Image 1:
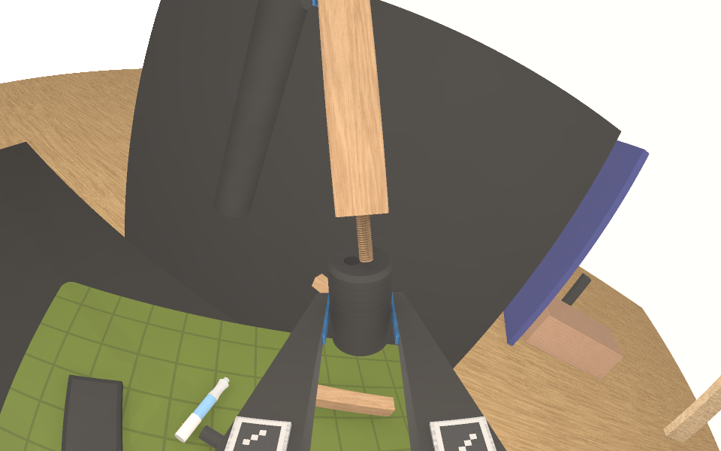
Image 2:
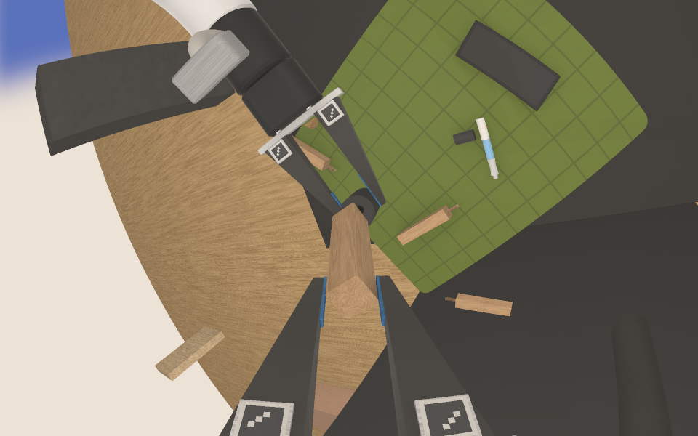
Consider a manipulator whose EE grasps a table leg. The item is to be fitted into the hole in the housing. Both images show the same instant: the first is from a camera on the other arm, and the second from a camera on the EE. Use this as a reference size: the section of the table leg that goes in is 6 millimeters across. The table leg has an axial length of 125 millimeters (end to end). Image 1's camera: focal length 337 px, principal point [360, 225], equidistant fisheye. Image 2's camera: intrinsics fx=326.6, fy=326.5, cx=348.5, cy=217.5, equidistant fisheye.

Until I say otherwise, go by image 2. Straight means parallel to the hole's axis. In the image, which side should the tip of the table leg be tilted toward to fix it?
Right
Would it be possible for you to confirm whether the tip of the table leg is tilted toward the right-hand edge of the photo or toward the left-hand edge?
It is tilted toward the left-hand edge.
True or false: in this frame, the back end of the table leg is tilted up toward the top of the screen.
False
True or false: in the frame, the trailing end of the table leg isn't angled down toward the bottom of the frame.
False
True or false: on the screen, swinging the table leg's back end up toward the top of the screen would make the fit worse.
False
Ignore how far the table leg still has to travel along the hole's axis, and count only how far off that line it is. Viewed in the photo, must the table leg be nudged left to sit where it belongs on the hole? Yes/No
No
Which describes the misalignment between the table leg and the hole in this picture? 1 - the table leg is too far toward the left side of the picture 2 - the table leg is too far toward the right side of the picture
1
